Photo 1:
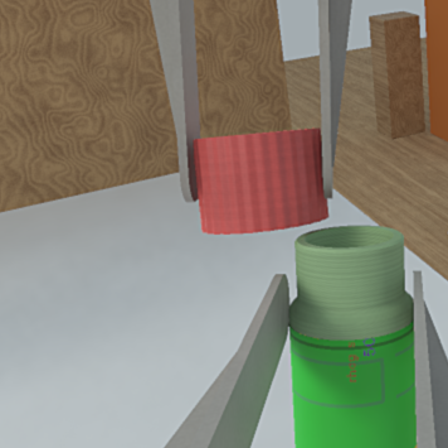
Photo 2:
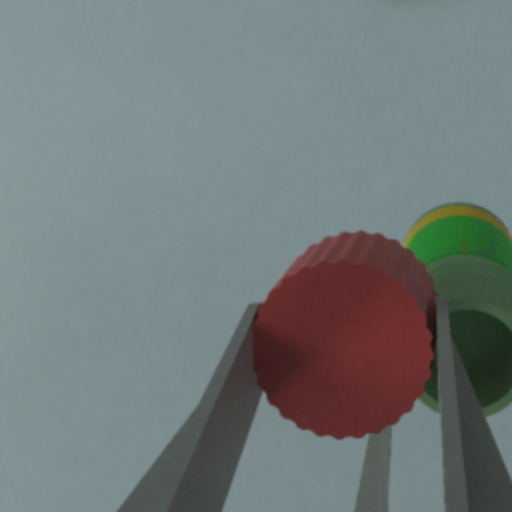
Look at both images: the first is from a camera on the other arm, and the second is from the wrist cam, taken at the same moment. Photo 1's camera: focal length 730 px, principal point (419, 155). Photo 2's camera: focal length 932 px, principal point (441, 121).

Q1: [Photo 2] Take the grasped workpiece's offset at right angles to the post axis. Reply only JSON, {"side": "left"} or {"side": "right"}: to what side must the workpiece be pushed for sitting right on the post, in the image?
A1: {"side": "right"}

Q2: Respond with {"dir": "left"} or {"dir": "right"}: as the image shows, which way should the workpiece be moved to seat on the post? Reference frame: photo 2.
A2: {"dir": "right"}

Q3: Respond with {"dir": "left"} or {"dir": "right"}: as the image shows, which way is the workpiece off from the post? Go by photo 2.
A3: {"dir": "left"}

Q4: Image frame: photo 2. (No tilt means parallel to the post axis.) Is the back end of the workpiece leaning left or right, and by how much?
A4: Left, 3.6°

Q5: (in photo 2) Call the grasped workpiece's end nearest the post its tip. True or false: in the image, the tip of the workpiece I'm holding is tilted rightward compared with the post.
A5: True

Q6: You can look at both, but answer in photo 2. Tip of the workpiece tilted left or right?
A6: Right

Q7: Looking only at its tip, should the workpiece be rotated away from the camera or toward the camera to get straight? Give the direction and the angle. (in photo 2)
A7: Toward the camera, 4.1°

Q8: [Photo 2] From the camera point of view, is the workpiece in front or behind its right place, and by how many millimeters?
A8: In front, 10.5 mm
